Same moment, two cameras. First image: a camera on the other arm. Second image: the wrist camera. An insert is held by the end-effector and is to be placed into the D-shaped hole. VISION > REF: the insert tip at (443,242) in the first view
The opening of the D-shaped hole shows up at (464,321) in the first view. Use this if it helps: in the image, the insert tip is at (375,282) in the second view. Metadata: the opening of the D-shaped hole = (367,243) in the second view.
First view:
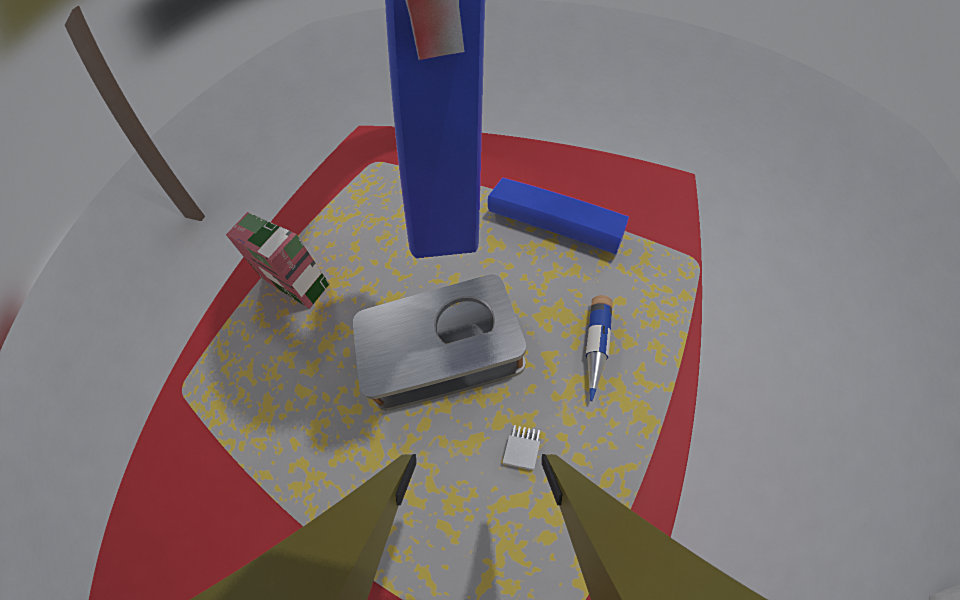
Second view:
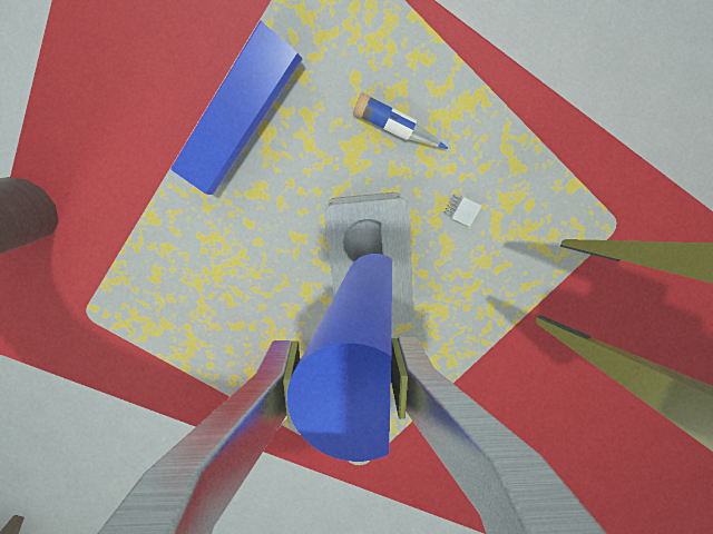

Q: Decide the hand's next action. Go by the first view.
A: Tilt the insert's back end 9 degrees left and 8 degrees towards the camera, pivoting on its tip. Roll it 5 degrees counterclockwise, as seen from its back end. Then slide it straight in.
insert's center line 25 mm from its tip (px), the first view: (441,203)
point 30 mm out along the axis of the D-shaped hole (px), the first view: (458,299)
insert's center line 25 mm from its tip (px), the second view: (372,293)
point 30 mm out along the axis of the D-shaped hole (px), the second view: (370,254)
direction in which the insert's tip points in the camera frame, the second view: [0.10, -0.22, 0.97]
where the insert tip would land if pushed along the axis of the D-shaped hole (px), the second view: (366,243)
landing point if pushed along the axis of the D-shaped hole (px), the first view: (463,320)

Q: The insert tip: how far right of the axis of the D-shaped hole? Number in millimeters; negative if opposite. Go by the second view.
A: -1.1
